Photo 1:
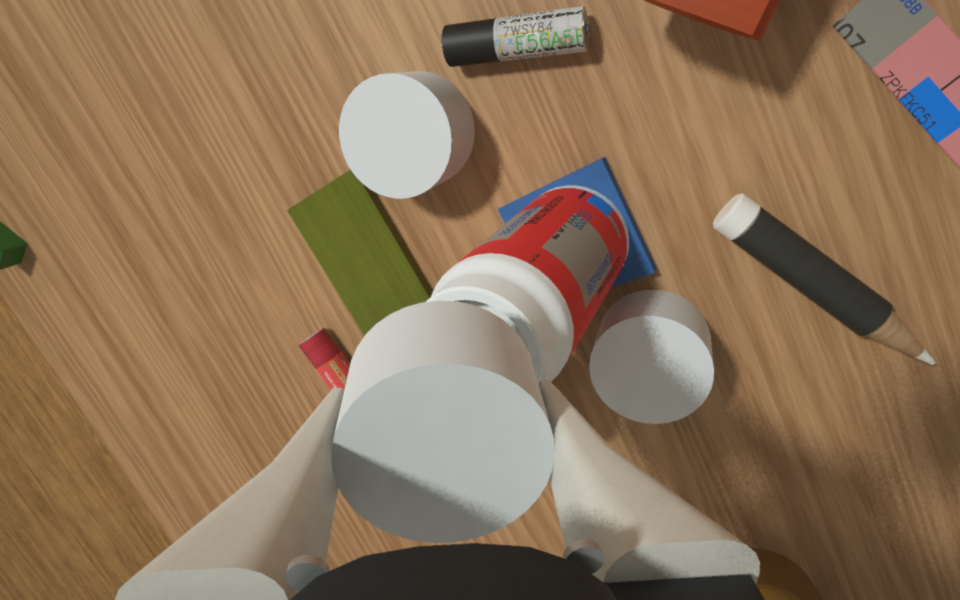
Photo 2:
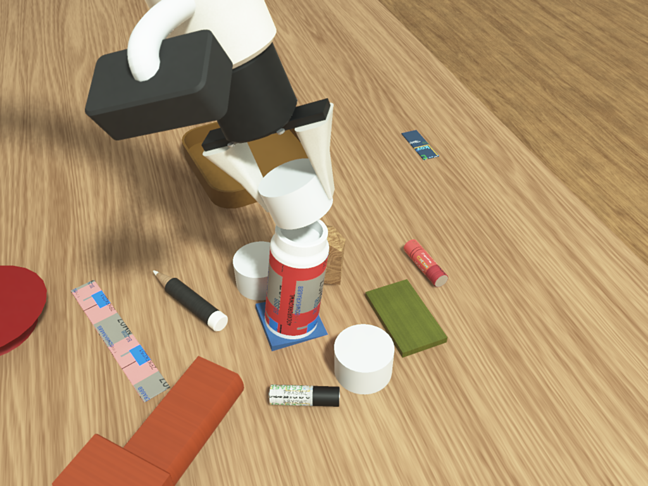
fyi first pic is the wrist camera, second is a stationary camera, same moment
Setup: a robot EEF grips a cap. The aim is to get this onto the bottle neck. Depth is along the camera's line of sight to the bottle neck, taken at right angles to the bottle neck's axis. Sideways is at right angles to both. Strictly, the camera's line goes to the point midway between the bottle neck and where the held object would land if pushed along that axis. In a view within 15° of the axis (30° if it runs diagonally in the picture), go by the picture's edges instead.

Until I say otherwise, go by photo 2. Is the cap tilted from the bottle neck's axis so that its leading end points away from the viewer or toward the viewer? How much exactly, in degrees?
toward, 3°

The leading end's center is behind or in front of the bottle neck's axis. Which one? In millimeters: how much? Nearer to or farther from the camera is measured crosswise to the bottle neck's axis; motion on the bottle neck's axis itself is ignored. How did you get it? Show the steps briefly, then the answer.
Photo 2: leading end at [303, 209], bottle neck at [301, 229]
Photo 1: leading end at [442, 383], bottle neck at [475, 353]
Let g be the gap along the axis, d the offset away from photo 2's camera, and s the offset to the right in photo 2
s ≈ -0.4 mm
In photo 2 it looks 13.7 mm out along the axis: 0.78 g + 0.63 d = 13.7
In photo 1 it looks -1.3 mm across the axis (right is positive): 0.67 d - 0.75 s = -1.3
Solving: g = 19.5 mm, d = -2.4 mm
Final answer: in front, 2.4 mm

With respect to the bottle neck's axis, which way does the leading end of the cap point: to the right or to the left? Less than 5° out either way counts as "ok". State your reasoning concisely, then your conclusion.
Leading end at [303, 209]
20 mm back along its center line: [292, 186]
If it were straight, that would be at [306, 185]
The difference has a component of 13.6 px to the left
At about 1.48 px/mm, that's 13.6 / 1.48 = 9.2 mm
Its rear end leans asin(9.2 / 20) = 27° that way, so its leading end points to the right
Final answer: right
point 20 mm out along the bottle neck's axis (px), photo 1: [441, 393]
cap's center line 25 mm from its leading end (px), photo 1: [444, 451]
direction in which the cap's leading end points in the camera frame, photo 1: [-0.07, -0.42, 0.90]
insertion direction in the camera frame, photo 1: [0.40, -0.40, 0.83]
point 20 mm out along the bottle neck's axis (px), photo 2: [304, 207]
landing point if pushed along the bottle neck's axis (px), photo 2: [300, 231]
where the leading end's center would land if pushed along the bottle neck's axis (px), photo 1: [475, 345]
